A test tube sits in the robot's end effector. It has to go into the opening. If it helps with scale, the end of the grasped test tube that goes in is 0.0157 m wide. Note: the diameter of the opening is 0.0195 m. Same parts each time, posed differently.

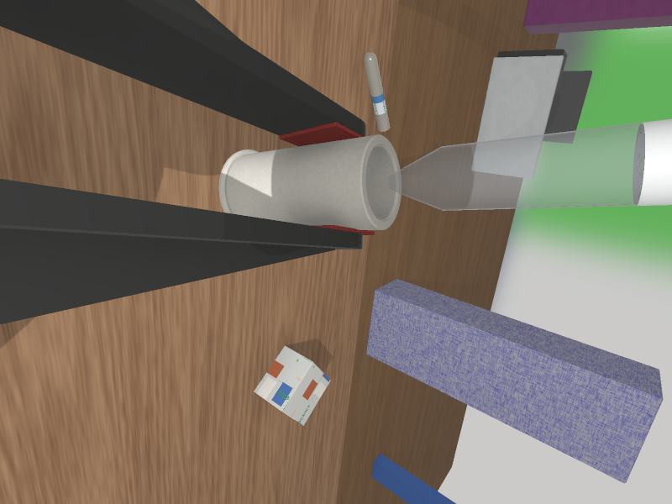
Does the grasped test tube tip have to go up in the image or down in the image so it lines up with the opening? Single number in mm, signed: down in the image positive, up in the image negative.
0.0
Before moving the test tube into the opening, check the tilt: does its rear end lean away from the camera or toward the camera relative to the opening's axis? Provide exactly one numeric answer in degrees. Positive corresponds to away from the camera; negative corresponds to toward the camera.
0
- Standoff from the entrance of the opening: 2.2 mm

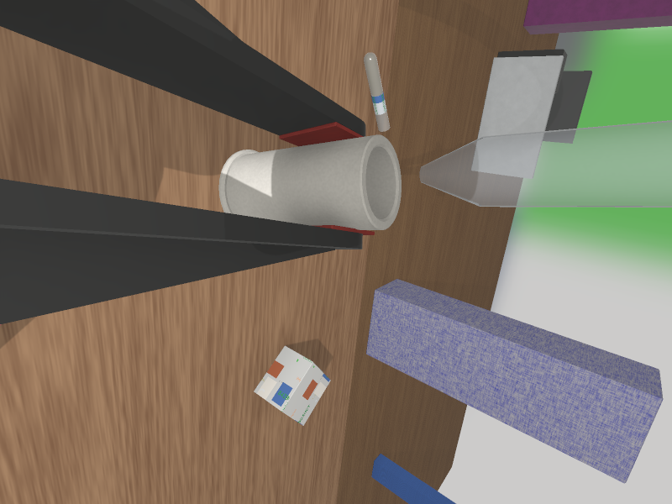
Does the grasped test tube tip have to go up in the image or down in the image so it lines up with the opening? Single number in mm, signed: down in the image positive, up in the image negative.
1.4
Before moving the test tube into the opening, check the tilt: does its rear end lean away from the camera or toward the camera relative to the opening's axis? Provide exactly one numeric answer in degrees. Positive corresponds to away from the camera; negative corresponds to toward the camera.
2
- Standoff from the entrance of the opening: 11.9 mm

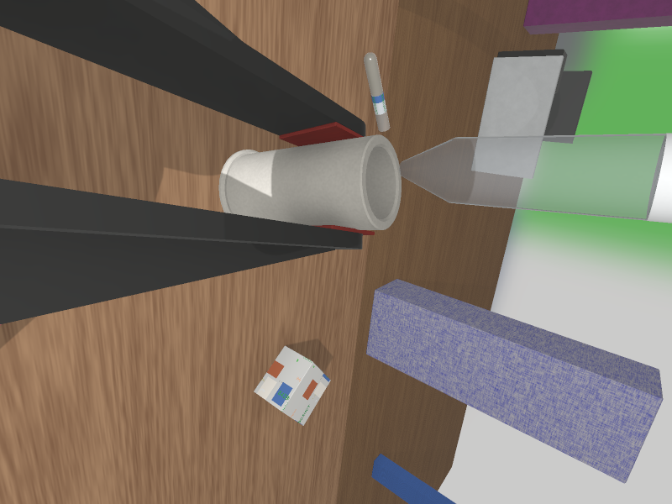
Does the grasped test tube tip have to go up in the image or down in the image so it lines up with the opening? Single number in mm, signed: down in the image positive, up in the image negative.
3.4
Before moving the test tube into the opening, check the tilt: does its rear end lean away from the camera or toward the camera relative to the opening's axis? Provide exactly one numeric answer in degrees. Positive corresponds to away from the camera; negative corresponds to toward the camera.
-6
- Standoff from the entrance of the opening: 5.0 mm

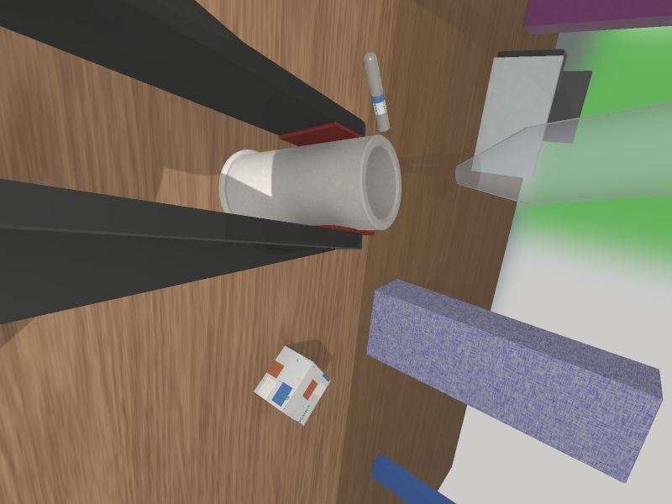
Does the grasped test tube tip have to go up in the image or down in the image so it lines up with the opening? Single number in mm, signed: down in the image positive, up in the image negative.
0.6
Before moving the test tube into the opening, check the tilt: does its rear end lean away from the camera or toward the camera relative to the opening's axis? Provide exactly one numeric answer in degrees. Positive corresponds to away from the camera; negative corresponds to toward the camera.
2
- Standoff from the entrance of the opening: 21.6 mm

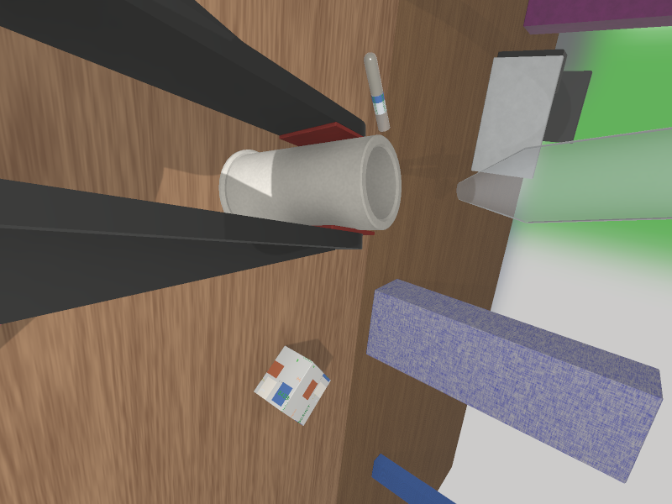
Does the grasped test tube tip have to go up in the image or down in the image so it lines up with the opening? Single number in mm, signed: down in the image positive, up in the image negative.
-3.2
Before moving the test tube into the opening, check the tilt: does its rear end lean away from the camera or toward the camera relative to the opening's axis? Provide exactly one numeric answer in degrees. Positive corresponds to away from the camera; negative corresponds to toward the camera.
-4
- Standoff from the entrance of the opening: 21.4 mm

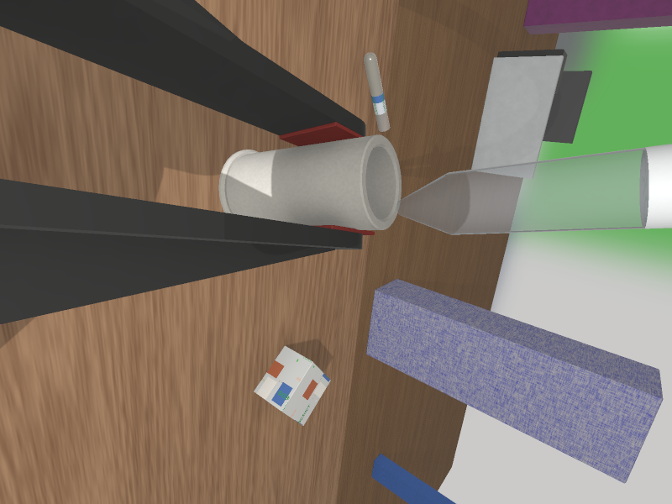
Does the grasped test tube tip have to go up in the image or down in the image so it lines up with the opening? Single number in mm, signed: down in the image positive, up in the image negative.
-6.9
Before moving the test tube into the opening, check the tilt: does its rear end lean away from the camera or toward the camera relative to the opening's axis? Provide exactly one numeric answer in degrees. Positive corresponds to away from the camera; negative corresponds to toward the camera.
-2
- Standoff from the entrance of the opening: 3.4 mm

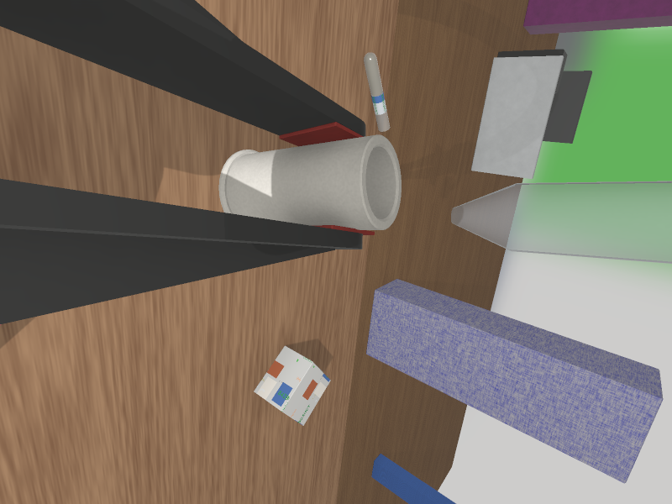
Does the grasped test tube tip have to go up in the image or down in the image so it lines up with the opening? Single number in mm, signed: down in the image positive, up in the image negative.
-9.2
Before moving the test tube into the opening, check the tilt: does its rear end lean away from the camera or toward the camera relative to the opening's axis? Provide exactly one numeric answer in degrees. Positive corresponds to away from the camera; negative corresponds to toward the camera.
-1
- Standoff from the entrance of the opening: 18.2 mm
